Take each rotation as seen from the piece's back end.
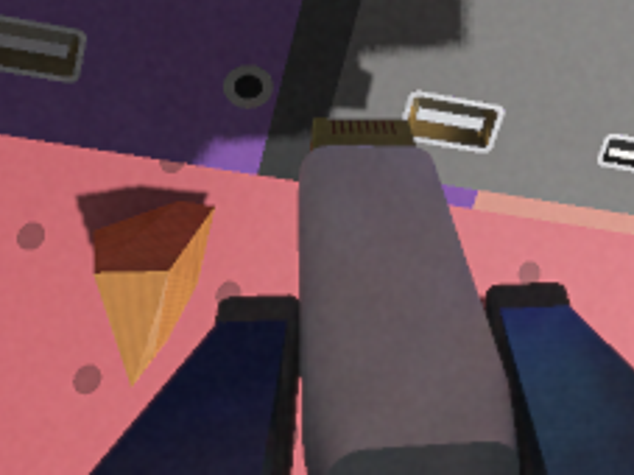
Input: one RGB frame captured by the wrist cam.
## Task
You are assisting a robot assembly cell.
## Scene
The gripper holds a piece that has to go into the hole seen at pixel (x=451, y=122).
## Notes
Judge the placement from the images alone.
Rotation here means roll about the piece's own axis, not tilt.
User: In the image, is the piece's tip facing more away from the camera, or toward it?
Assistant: Away
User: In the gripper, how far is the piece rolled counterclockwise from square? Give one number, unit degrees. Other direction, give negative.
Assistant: -8
